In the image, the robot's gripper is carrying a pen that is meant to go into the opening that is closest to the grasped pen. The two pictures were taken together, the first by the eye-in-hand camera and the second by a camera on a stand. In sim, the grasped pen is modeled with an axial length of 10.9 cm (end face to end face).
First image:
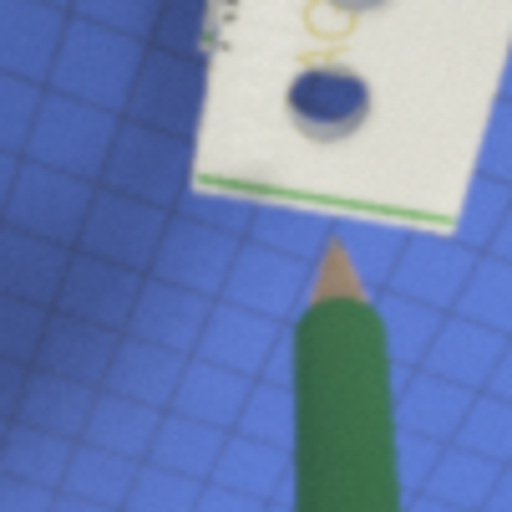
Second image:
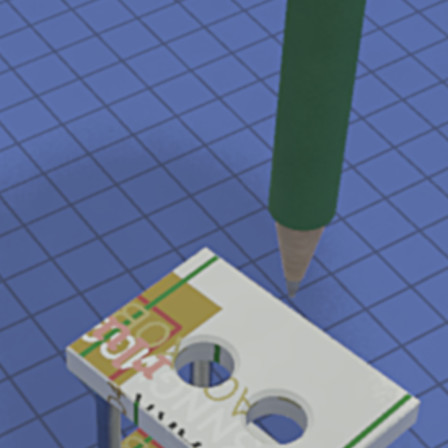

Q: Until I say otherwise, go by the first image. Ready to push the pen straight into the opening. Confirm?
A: Yes. It's lined up and straight, so slide it straight in.
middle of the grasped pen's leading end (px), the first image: [334, 238]
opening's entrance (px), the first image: [328, 107]
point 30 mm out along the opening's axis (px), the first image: [334, 224]
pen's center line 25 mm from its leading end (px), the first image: [340, 360]
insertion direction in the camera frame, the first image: [0.00, -0.71, 0.71]
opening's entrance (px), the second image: [277, 416]
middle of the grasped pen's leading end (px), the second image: [291, 295]
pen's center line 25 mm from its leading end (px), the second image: [304, 186]
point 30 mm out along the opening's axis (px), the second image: [290, 308]
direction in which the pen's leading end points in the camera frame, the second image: [0.02, 0.60, 0.80]
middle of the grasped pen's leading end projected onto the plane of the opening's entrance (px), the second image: [277, 416]
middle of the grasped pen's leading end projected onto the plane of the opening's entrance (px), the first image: [328, 107]
